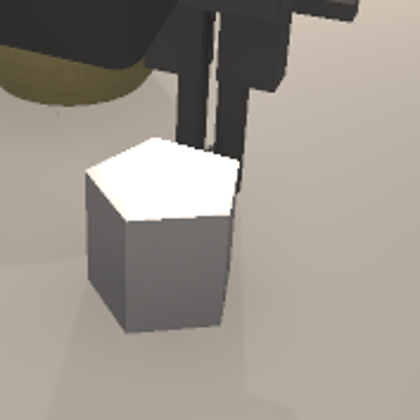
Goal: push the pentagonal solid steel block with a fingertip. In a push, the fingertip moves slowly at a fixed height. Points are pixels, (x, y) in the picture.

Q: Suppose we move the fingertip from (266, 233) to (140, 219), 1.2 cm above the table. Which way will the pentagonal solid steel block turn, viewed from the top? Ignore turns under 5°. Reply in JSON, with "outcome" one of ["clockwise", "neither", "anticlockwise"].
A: {"outcome": "anticlockwise"}

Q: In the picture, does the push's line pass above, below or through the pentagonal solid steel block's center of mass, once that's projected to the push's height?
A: Above it

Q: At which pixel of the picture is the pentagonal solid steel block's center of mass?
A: (165, 236)
